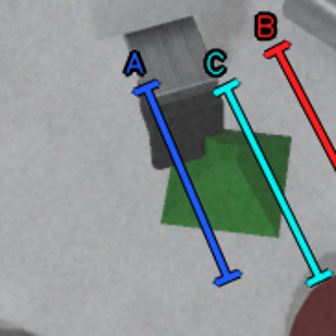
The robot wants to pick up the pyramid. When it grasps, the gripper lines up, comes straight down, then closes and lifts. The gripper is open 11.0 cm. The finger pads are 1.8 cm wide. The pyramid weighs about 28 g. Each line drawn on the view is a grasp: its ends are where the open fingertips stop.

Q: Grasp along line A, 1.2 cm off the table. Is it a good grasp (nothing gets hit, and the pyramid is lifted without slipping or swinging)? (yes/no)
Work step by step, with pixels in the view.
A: Open fingertips: (146, 87) and (227, 278)
Way in: clear.
The fingers overlap it by 0.8 cm from their tips.
They meet a corner or a slope.
That's too steep for friction to hold.
Answer: no
